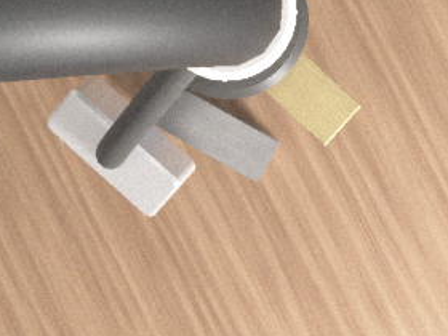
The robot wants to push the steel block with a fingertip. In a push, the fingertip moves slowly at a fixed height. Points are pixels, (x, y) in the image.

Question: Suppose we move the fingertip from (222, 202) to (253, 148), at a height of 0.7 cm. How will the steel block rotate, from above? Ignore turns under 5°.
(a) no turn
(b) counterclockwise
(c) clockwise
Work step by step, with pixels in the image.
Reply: In the image, it goes mostly up.
The center of mass is at (213, 130).
The push's line passes right of the center of mass.
Pushing up, right of the center of mass, turns it counterclockwise.
Answer: b
